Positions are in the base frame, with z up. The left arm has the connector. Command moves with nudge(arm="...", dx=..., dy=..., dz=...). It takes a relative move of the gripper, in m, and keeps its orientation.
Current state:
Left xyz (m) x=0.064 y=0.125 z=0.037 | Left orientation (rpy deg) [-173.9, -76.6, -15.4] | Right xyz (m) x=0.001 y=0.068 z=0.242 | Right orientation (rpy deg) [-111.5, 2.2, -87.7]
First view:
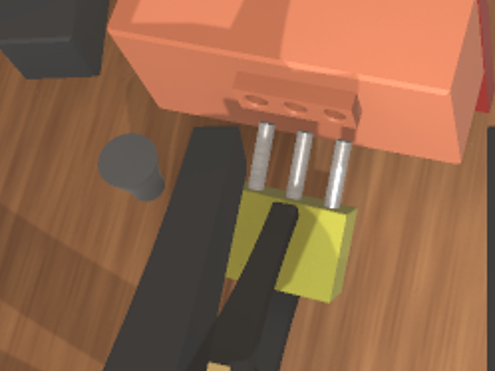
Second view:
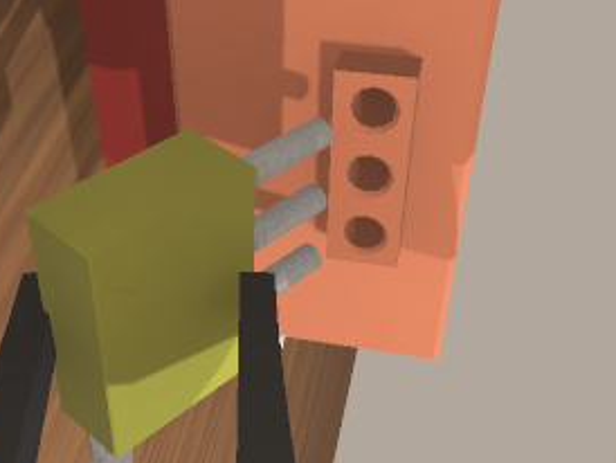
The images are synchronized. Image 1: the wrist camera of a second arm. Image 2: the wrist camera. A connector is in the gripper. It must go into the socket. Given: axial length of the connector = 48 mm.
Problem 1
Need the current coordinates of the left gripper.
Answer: x=0.064 y=0.125 z=0.037
